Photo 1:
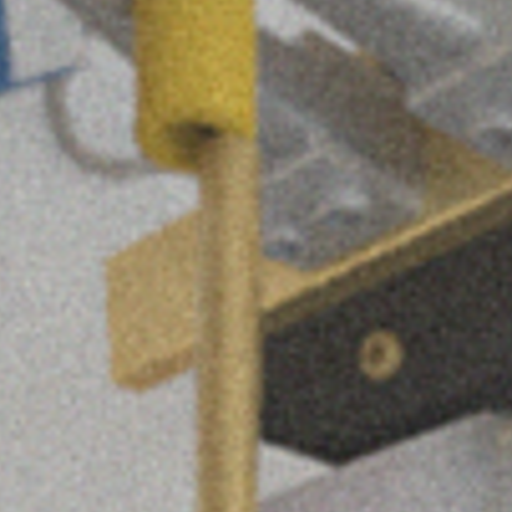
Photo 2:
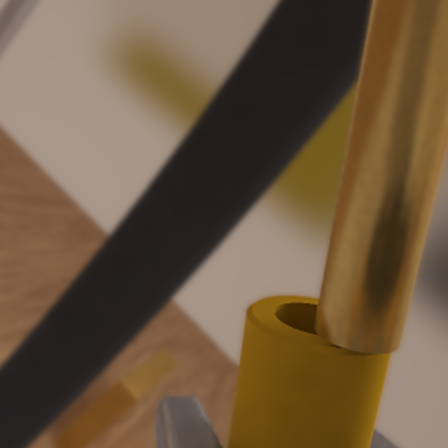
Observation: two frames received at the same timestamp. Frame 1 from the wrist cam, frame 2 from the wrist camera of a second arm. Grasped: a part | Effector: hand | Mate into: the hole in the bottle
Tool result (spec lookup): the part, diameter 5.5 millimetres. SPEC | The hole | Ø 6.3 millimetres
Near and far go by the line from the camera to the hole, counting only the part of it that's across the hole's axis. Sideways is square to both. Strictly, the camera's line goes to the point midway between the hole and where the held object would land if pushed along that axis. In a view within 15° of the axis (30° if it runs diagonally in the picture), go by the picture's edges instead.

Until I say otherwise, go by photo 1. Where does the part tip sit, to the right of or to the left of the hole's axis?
Right
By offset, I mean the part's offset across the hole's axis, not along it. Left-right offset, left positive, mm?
-3.1 mm
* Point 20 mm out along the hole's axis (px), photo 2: (363, 59)
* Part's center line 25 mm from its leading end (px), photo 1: (227, 433)
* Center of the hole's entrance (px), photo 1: (194, 143)
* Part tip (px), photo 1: (229, 155)
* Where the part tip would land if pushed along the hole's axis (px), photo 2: (355, 337)
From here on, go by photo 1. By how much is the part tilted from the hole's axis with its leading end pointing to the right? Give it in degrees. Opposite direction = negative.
0
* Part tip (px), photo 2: (355, 335)
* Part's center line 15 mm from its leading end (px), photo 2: (397, 133)
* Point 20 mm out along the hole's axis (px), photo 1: (191, 366)
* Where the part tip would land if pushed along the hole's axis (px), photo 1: (229, 154)
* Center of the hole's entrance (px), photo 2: (316, 318)
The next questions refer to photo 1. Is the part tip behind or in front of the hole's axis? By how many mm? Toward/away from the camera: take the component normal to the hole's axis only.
Behind, 1.3 mm
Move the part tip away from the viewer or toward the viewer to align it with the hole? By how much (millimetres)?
Toward, 1.3 mm
